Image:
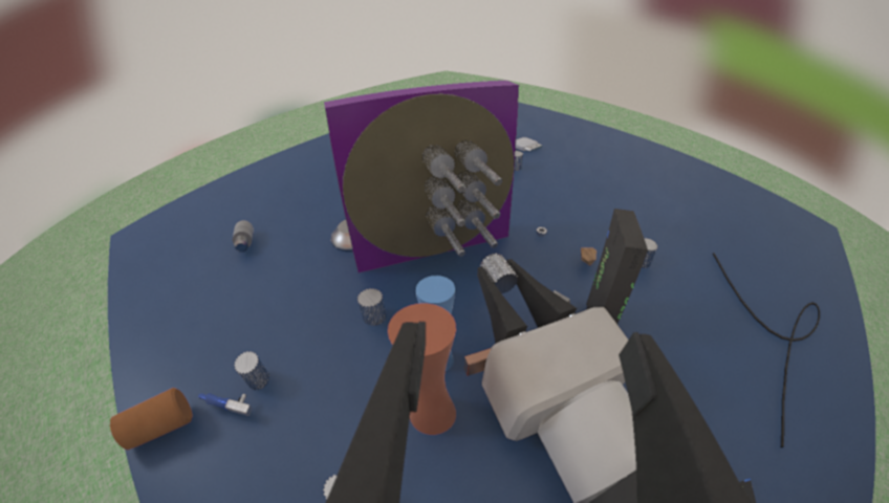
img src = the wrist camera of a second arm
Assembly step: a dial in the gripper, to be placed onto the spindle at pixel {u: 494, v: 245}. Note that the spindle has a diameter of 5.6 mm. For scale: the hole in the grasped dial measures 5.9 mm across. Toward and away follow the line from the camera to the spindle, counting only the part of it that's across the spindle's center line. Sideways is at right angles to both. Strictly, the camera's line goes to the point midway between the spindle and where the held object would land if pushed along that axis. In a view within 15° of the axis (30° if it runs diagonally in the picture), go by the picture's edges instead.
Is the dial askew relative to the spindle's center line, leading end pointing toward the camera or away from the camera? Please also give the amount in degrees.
0°

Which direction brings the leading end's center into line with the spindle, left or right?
Right

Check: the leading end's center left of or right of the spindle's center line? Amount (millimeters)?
Left, 10.0 mm

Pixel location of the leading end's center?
(491, 264)

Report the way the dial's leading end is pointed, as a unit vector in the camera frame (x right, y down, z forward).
[-0.33, -0.57, 0.75]

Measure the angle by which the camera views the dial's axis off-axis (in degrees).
47°

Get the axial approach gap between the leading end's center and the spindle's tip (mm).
14.5 mm

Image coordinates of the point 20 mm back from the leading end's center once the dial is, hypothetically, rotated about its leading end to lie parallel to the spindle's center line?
(504, 281)

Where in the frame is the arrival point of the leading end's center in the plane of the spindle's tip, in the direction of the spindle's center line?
(483, 252)

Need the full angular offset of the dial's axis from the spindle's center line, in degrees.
0°
